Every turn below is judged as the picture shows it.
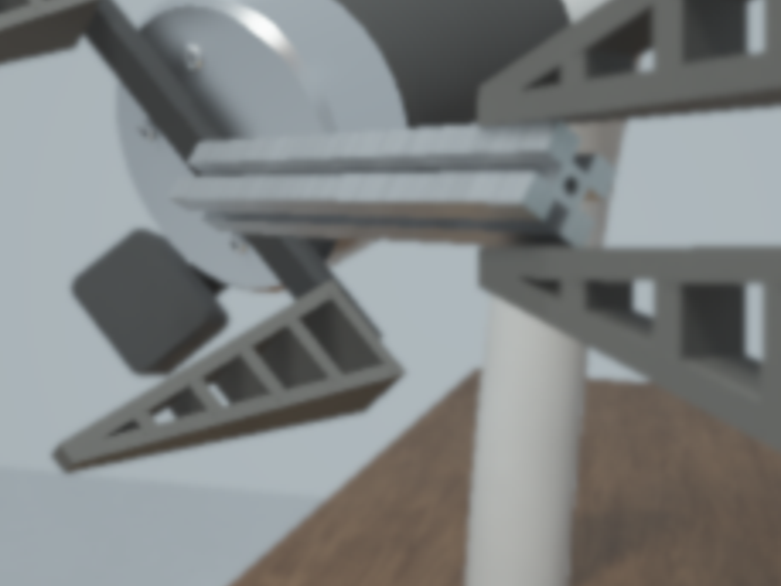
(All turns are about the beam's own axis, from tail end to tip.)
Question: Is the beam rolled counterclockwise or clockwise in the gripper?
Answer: Clockwise
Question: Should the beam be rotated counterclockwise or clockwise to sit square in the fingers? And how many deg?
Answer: Counterclockwise, 30°
